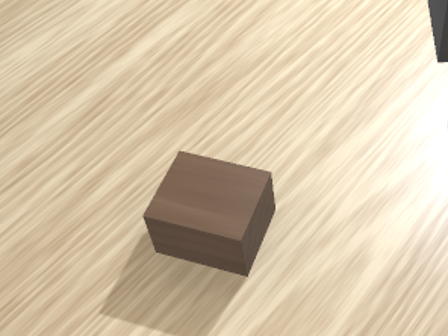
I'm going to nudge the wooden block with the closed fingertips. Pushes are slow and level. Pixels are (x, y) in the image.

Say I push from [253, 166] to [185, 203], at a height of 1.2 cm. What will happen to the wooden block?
It slides, and turns counterclockwise by about 25° (seen from above).
